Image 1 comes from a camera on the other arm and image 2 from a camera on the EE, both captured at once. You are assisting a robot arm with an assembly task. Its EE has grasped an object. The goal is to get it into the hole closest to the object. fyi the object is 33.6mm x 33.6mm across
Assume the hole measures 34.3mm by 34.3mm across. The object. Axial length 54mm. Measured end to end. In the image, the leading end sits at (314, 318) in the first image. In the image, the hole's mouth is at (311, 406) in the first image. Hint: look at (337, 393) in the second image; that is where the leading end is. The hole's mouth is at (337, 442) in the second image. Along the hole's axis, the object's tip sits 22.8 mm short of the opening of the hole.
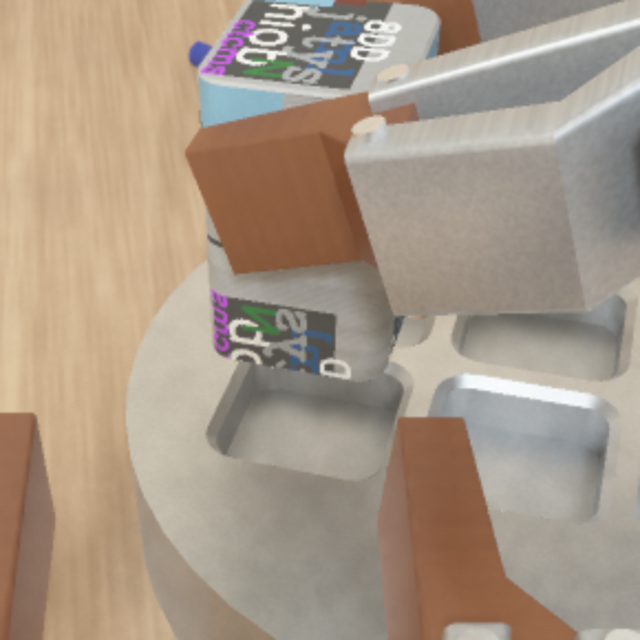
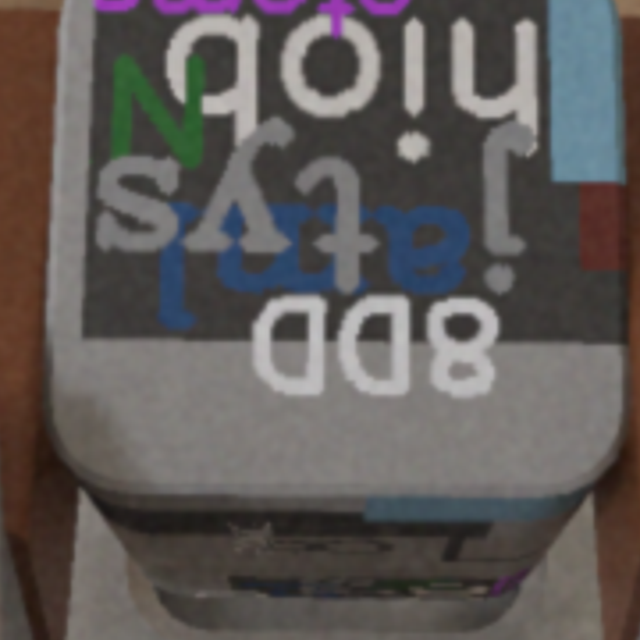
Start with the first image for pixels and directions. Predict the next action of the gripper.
It's lined up and straight, so push it straight in.
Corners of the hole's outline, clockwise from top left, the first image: (256, 344), (409, 369), (374, 478), (208, 446)
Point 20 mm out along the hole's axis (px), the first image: (313, 329)
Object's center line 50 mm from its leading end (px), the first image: (321, 66)
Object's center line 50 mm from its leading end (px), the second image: (338, 227)
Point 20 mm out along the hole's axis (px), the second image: (339, 398)
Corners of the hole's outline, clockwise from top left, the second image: (157, 260), (520, 264), (525, 631), (146, 628)
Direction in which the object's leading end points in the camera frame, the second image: [-0.01, 0.26, 0.96]
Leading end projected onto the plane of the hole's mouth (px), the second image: (335, 443)
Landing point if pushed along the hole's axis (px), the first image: (312, 407)
